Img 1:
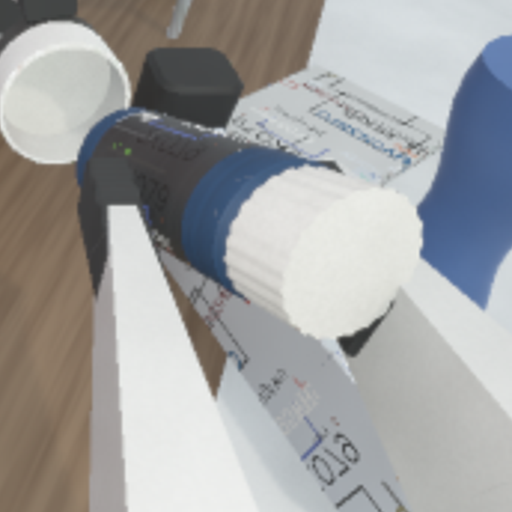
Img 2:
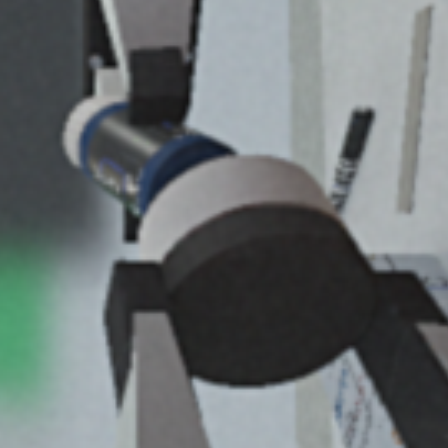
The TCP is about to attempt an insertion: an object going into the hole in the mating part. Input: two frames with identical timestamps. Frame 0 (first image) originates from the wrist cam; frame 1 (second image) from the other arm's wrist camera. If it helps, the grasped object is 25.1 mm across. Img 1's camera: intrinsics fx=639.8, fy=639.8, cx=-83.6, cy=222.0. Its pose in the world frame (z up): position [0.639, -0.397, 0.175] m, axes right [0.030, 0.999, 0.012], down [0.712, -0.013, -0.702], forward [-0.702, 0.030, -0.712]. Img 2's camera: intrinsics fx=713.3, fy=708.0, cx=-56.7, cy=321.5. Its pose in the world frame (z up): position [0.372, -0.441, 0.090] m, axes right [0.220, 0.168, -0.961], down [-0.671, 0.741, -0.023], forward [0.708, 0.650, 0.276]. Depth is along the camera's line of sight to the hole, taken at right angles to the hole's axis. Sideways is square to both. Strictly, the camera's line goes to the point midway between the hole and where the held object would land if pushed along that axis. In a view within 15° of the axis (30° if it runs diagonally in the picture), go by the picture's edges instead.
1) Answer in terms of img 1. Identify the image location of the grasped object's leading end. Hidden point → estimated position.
(120, 159)

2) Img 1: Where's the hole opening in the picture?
(64, 107)

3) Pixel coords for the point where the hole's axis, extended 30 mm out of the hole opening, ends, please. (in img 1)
(92, 165)

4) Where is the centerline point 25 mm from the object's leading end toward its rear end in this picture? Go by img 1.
(186, 189)

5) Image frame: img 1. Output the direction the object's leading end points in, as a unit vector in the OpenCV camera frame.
[-0.23, -0.33, 0.91]

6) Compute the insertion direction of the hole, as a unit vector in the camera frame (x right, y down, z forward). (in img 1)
[-0.03, -0.59, 0.81]

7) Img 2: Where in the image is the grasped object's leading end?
(201, 194)

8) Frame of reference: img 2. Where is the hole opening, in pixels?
(230, 233)

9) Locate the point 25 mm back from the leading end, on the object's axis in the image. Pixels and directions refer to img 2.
(155, 166)

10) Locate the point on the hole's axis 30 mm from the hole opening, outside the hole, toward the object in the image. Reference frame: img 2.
(199, 159)

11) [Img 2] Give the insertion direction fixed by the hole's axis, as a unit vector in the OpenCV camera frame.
[-0.06, 0.67, -0.74]

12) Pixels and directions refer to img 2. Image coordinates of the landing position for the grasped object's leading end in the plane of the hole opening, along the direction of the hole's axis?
(228, 263)

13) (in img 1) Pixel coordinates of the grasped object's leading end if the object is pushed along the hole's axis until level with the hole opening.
(92, 108)

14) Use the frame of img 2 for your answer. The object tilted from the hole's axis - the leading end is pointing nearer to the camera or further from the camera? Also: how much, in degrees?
5.4° nearer

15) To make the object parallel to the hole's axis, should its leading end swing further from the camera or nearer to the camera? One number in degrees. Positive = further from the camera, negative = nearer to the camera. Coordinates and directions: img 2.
5.4

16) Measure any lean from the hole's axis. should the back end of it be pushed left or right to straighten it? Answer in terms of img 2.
right

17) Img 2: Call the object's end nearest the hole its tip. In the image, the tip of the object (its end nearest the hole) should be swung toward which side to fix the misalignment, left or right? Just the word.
left

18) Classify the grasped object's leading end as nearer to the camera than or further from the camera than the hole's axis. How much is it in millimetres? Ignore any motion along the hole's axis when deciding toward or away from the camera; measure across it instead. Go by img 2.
7 mm further

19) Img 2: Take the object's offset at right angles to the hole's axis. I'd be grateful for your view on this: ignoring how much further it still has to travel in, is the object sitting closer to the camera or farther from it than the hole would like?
farther
